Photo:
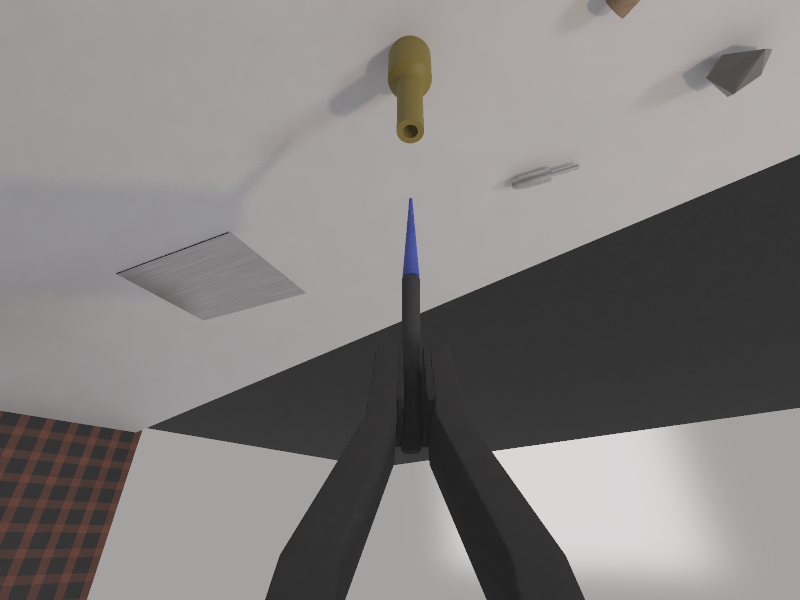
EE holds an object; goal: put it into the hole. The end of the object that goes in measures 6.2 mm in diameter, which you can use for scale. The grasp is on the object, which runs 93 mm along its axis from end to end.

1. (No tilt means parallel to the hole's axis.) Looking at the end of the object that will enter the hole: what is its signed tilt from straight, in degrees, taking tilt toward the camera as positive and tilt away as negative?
10°
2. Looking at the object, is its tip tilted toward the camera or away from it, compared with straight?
toward
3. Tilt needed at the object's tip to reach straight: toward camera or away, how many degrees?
Away, 10°
